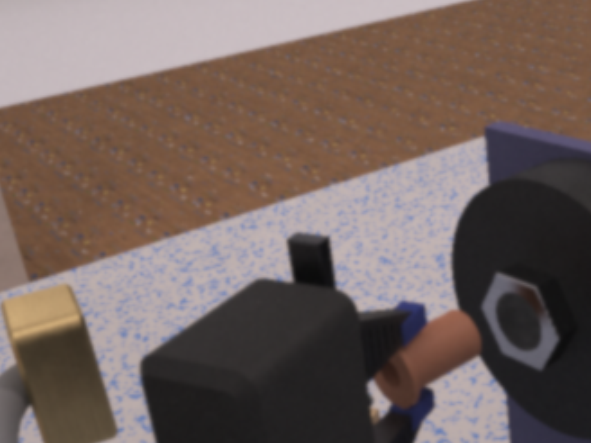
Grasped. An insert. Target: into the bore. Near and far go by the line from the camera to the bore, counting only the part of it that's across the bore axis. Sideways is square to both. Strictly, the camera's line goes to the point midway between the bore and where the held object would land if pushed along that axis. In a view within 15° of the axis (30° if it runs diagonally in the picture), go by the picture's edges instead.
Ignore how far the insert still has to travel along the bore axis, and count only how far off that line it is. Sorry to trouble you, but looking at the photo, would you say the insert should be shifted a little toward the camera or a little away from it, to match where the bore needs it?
toward
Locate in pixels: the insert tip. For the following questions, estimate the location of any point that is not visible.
(462, 334)
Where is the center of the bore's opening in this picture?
(518, 322)
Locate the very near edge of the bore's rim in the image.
(535, 312)
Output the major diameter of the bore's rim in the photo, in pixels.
64
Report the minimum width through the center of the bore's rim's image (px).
39
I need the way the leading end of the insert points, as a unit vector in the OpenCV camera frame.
[0.73, -0.37, 0.58]
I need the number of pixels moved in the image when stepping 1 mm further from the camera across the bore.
1.8
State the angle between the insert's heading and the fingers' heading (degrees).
23
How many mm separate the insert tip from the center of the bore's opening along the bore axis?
17 mm
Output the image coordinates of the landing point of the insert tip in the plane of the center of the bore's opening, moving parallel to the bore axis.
(498, 314)
